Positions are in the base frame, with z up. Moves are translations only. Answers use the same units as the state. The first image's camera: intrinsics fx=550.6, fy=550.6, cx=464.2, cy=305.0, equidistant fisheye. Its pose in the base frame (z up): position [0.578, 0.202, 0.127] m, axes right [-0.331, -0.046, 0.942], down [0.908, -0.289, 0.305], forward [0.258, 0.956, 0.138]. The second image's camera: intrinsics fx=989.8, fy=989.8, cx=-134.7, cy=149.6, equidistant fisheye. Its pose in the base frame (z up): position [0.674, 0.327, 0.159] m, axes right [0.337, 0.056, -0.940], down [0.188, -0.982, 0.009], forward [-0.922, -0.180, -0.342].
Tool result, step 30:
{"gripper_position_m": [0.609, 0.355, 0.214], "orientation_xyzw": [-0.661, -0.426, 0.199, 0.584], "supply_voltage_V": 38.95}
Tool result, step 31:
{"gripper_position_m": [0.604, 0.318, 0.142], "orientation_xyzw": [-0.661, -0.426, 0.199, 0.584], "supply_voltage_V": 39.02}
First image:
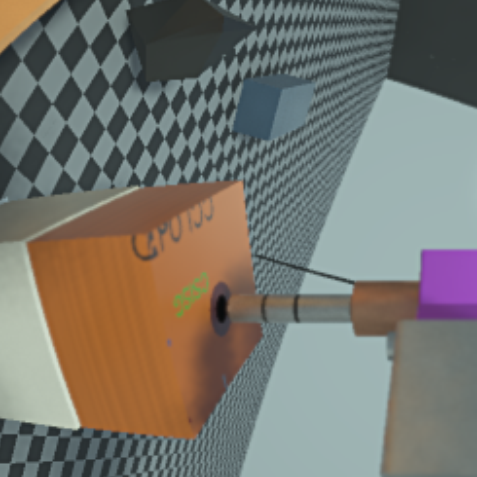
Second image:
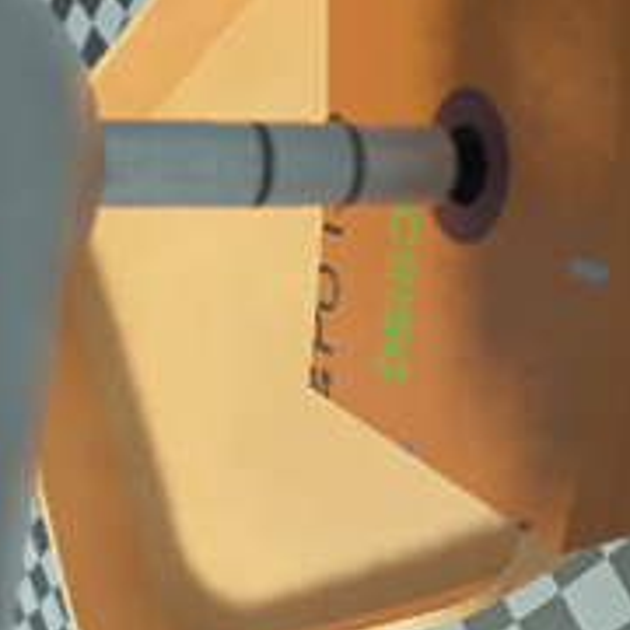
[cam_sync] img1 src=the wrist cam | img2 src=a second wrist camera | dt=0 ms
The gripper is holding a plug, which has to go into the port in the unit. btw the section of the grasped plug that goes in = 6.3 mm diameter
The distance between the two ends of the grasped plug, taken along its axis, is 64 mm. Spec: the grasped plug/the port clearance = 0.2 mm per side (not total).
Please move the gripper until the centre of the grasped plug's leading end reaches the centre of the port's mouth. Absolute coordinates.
[0.605, 0.318, 0.140]
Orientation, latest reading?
[-0.661, -0.426, 0.199, 0.584]
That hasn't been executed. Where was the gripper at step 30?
[0.609, 0.355, 0.214]
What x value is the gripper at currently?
0.604
